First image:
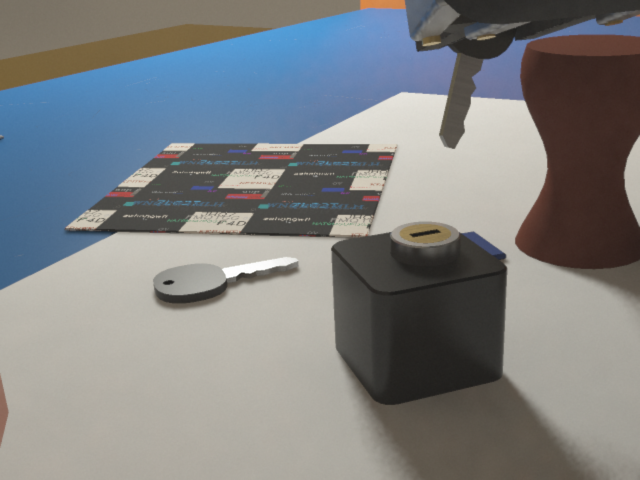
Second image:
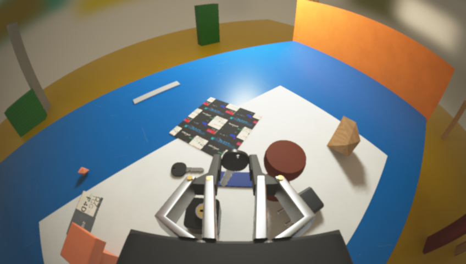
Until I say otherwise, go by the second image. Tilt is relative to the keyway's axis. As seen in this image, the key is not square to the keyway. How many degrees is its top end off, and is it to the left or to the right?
21 degrees, to the right
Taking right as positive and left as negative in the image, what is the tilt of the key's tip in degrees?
-21°
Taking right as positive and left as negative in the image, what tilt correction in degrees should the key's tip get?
21°
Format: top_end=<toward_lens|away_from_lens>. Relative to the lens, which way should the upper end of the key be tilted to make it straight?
top_end=toward_lens
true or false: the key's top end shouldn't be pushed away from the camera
true
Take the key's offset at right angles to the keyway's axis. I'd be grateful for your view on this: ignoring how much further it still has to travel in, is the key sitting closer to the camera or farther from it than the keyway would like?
farther
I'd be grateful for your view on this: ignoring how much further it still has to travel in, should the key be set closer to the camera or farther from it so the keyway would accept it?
closer
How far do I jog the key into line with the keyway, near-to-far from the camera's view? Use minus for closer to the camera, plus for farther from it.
-17.3 mm
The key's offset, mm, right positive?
27.1 mm
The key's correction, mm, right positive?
-27.1 mm
